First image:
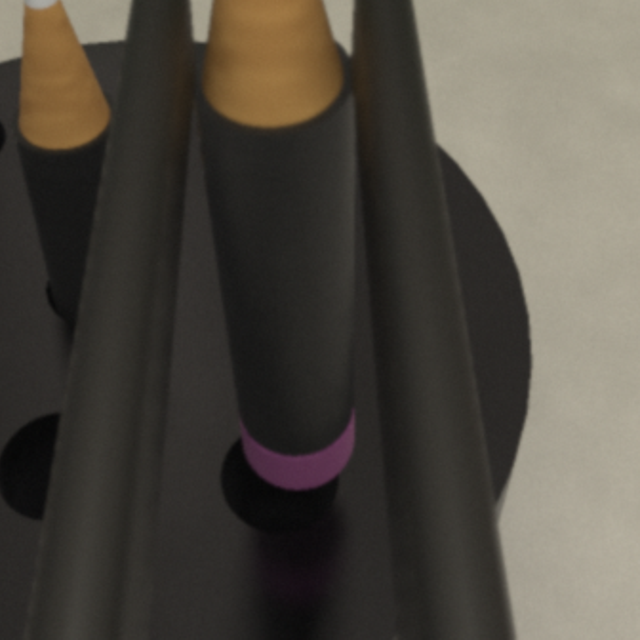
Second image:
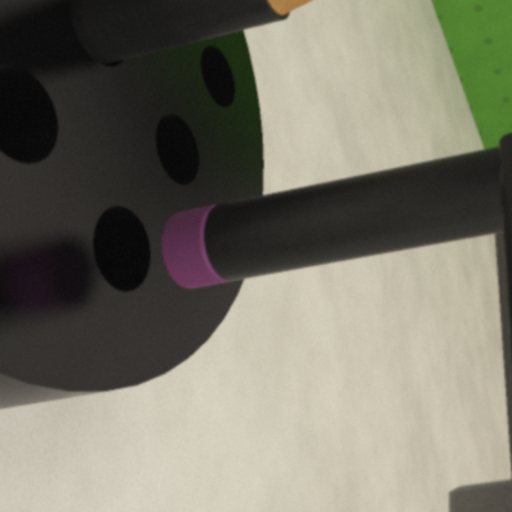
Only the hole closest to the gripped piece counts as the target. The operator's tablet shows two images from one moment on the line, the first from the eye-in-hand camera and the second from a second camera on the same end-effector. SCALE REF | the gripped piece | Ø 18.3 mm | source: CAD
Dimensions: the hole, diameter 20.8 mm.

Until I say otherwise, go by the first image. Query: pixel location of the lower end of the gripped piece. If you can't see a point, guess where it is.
(298, 438)
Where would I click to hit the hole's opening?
(279, 475)
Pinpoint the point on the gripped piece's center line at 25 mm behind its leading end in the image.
(292, 355)
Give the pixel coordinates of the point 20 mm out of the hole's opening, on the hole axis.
(278, 413)
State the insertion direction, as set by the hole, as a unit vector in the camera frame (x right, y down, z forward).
[0.02, 0.75, 0.66]
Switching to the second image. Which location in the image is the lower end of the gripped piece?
(183, 250)
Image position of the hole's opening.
(123, 248)
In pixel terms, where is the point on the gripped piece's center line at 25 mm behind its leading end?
(278, 232)
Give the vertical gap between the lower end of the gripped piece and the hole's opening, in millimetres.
14.5
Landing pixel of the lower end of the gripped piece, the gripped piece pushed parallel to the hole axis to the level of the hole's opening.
(129, 261)
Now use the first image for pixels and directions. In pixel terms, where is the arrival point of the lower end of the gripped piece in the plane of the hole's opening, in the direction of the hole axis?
(298, 482)
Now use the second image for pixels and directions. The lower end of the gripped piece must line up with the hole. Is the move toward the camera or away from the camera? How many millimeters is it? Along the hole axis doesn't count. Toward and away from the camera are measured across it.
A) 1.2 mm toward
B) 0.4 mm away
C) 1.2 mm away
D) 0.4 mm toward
A
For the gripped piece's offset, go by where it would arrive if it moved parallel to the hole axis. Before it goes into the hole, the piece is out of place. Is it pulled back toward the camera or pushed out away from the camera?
Pushed out
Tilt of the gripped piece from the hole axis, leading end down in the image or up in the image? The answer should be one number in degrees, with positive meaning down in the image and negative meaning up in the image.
0
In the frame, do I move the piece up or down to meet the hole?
up
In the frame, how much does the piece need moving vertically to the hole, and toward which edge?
3.3 mm, toward the top edge
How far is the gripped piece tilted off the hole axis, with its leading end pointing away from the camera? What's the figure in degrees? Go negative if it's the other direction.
3
